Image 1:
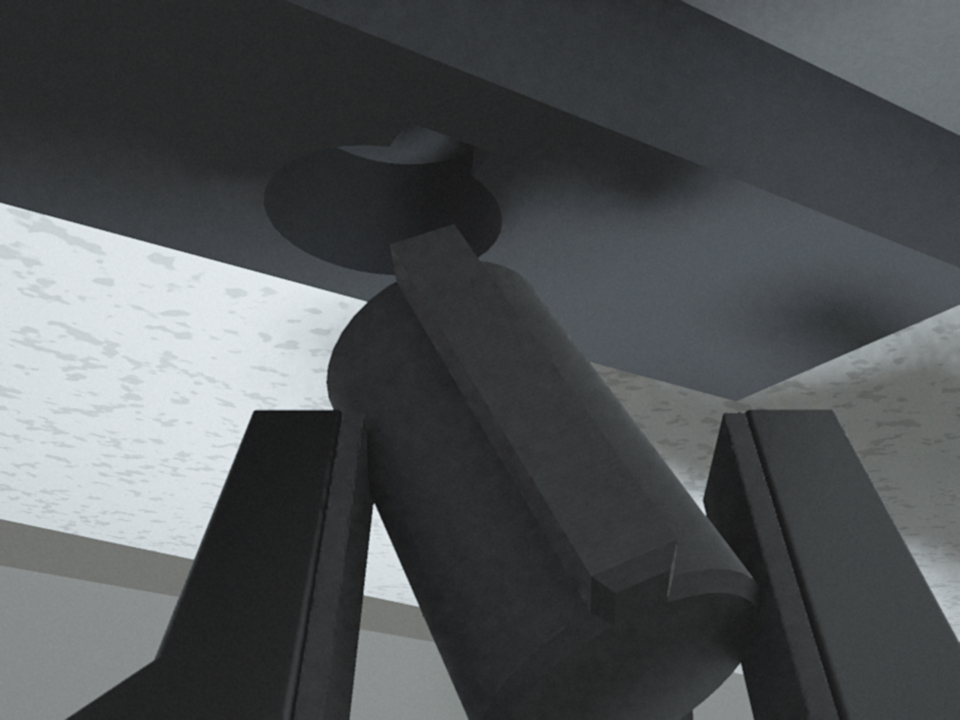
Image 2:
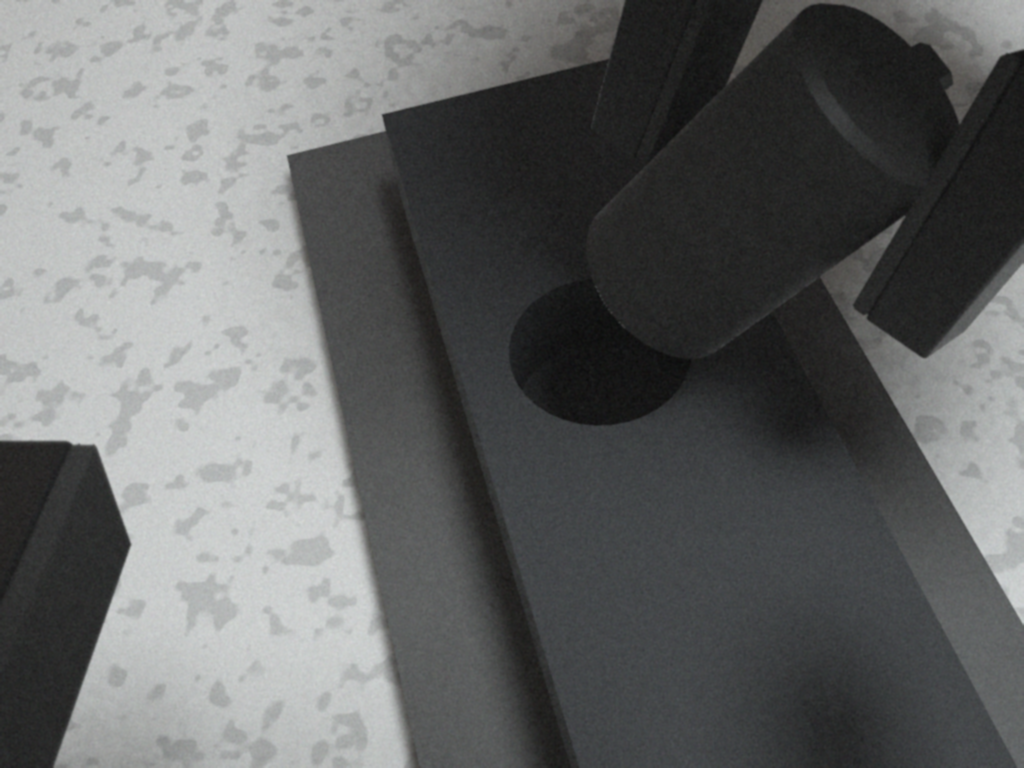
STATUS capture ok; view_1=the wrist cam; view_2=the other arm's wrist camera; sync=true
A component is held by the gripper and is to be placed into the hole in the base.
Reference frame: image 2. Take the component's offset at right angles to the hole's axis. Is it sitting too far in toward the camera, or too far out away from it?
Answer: Too far in toward the camera
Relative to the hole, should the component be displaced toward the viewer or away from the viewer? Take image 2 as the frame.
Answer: Away from the viewer
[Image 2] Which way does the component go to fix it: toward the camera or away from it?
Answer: Away from the camera, 2.0 mm.
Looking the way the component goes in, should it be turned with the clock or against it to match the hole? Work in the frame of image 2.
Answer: With it
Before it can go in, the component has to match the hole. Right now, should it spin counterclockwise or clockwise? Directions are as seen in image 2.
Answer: clockwise
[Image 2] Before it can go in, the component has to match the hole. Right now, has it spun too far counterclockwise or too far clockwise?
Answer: counterclockwise
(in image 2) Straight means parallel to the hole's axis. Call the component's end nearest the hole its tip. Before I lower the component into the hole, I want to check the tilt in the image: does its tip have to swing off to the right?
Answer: Yes
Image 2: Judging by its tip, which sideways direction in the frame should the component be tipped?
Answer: Right
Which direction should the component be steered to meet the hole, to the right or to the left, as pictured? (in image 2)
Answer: It should be steered to the left.
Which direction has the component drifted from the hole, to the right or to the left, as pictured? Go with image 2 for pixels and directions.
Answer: It has drifted to the right.
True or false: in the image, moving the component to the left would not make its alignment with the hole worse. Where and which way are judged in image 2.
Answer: True
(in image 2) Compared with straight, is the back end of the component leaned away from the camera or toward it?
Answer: Toward the camera
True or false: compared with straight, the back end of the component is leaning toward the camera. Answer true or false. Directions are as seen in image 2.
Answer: true
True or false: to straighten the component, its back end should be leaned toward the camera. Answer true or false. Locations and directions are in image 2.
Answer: false
